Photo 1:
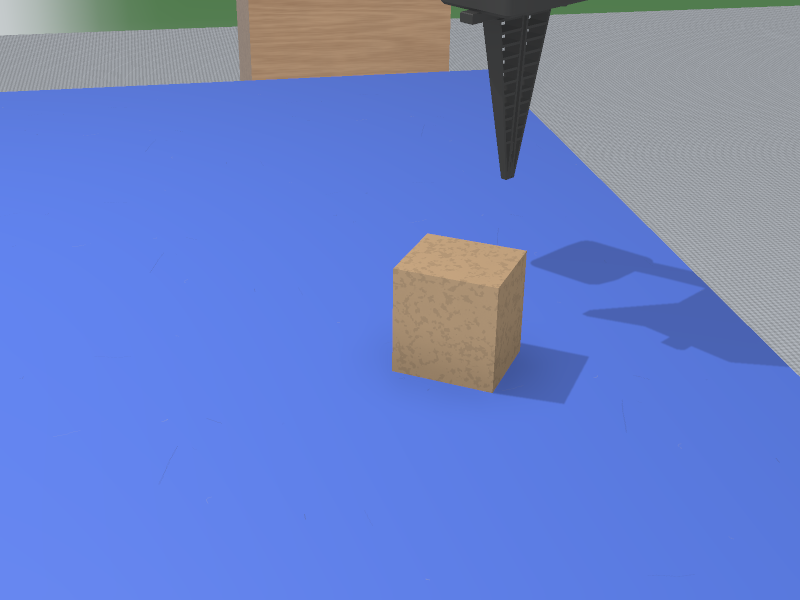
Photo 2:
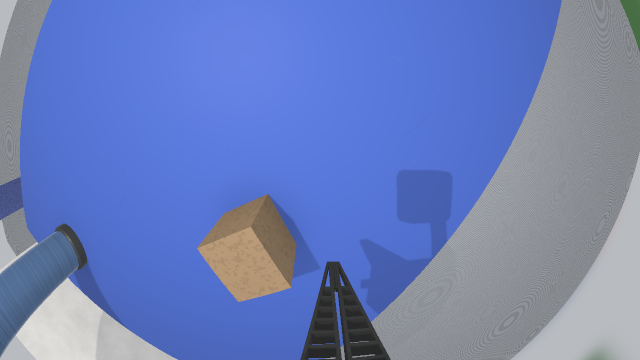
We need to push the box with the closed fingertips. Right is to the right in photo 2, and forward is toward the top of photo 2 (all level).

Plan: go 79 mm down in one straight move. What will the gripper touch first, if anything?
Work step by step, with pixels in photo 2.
Path of the gripper's tip: (332, 263) to (327, 211)
Height above the table: 93 mm to 14 mm
Nothing is in the way.
Answer: Nothing
